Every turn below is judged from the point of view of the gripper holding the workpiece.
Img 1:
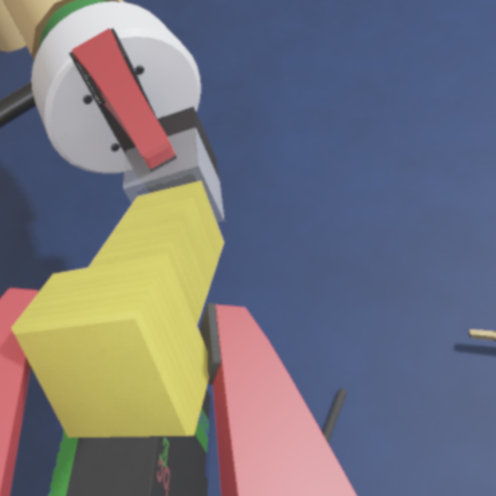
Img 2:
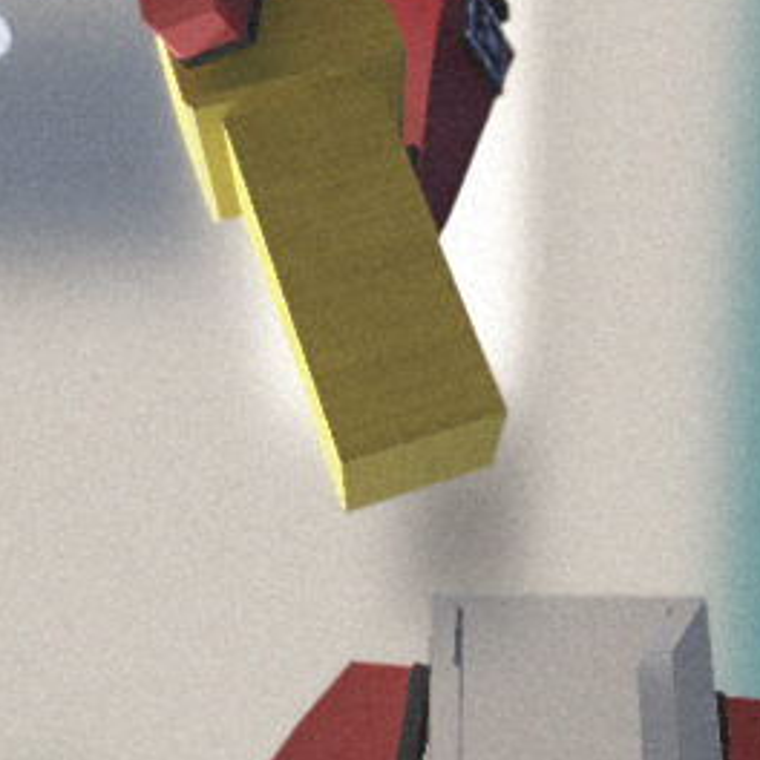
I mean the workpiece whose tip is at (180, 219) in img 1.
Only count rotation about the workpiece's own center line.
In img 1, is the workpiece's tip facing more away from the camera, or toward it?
Away
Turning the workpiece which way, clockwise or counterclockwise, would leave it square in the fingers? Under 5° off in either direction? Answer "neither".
Clockwise
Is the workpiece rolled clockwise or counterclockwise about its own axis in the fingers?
Counterclockwise
